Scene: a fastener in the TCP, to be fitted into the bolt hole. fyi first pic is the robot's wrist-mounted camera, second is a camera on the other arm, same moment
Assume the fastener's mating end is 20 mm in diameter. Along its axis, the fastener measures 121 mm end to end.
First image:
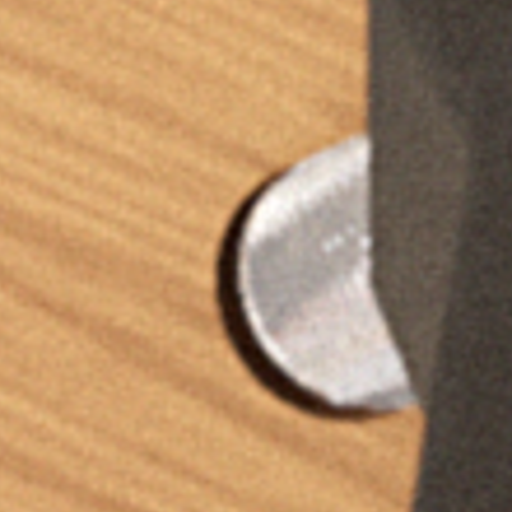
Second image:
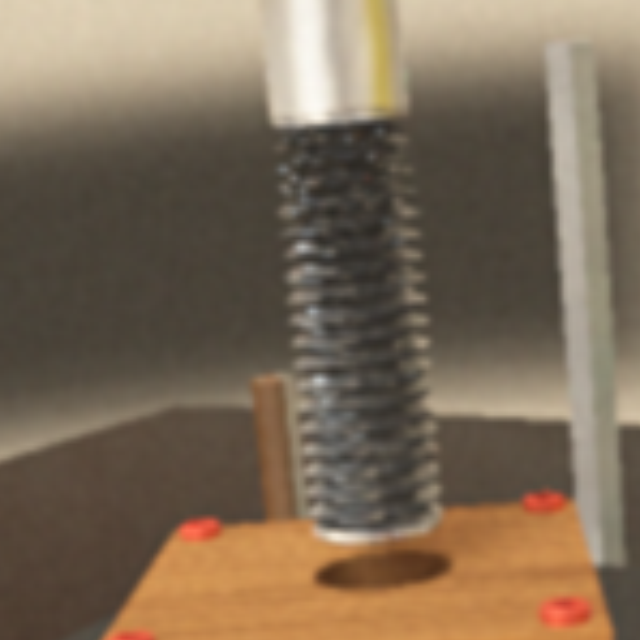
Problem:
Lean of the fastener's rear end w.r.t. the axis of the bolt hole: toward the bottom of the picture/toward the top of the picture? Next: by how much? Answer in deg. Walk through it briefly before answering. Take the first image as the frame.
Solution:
Tip at (354, 277)
10 mm back along its center line: (388, 269)
If it were straight, that would be at (388, 269)
The difference has a component of 0.1 px toward the bottom of the picture
At about 13.72 px/mm, that's 0.1 / 13.72 = 0.0 mm
Its rear end leans asin(0.0 / 10) = 0° that way
=> 0°
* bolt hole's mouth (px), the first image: (336, 289)
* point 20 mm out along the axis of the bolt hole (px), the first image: (403, 273)
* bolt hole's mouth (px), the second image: (382, 569)
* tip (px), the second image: (377, 528)
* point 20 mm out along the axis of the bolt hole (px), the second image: (370, 439)
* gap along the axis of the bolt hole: 6.3 mm
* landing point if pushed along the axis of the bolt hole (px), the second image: (381, 569)
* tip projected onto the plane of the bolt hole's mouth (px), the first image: (335, 282)
